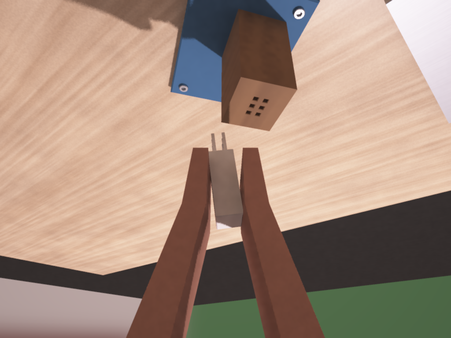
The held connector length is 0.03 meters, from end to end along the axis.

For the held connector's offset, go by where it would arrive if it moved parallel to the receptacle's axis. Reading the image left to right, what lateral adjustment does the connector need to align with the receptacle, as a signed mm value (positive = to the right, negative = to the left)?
+13.5 mm

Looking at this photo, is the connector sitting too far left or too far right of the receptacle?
It's sitting too far left.

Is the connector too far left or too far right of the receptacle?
left

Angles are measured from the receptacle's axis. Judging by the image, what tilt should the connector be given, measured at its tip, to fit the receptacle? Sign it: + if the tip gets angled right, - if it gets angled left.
7°

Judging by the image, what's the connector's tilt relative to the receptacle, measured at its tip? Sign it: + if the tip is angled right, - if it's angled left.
-7°

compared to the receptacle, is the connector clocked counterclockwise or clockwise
counterclockwise

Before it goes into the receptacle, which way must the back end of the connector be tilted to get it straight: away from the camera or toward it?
The back end must be tilted 2° toward the camera.

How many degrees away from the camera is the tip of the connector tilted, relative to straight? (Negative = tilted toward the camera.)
-2°

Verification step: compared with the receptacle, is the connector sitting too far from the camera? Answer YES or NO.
YES
